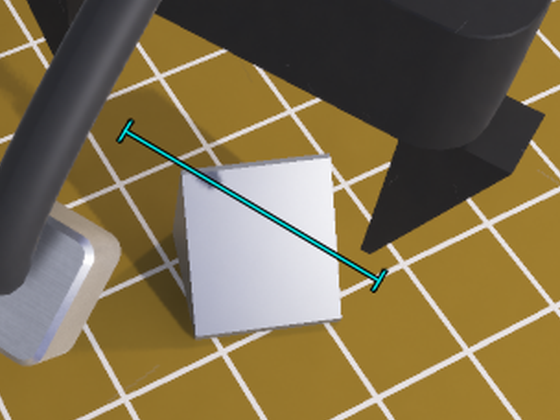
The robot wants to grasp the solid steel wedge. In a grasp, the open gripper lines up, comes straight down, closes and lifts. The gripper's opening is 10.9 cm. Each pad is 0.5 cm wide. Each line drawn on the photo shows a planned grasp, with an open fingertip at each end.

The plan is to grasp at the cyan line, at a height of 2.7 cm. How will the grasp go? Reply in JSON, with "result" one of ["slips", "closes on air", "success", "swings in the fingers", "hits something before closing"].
{"result": "slips"}
